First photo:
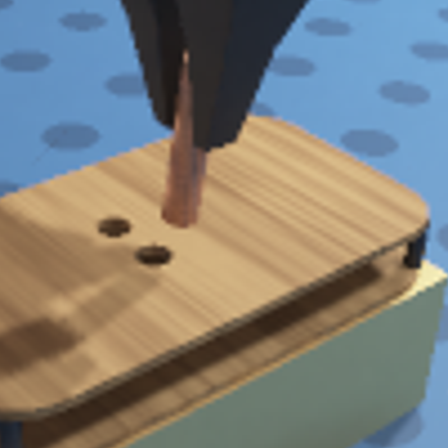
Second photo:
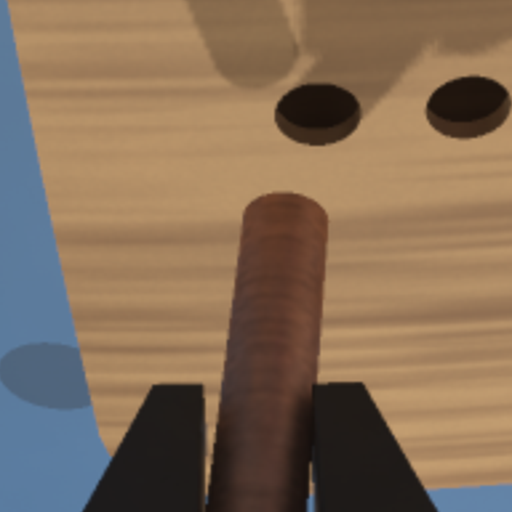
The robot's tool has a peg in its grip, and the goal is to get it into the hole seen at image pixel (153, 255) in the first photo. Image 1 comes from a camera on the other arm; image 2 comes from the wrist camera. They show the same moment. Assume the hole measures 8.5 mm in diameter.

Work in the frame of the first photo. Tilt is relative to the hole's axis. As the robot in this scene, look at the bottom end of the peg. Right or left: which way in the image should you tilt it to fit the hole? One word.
right

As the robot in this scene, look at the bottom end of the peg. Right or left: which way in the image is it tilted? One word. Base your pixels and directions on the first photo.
left

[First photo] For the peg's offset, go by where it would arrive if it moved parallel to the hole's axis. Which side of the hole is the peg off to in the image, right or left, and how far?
Right, 5.4 mm

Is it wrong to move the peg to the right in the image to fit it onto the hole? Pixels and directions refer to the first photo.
Yes

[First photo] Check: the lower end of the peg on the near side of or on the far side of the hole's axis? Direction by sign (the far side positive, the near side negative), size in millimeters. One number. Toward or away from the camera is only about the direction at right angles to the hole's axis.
0.2

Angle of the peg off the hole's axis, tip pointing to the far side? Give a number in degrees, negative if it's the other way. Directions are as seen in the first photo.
1.7

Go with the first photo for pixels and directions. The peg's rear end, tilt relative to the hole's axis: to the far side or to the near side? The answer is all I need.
near side
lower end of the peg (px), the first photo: x=179, y=217
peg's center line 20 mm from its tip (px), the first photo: x=191, y=138
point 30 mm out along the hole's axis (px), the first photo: x=157, y=135
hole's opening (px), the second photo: x=318, y=115
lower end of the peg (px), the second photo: x=285, y=219
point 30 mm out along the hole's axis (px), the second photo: x=325, y=355
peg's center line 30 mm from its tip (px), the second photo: x=258, y=492
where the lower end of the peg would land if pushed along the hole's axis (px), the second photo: x=285, y=147
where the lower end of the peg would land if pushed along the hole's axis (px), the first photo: x=178, y=255
